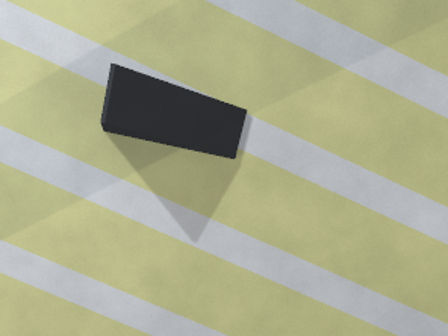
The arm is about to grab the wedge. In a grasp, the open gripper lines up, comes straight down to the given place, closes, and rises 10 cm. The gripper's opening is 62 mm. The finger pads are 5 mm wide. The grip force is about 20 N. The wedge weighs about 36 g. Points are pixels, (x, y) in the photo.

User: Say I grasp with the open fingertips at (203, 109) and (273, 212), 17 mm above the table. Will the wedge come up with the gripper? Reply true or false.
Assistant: false
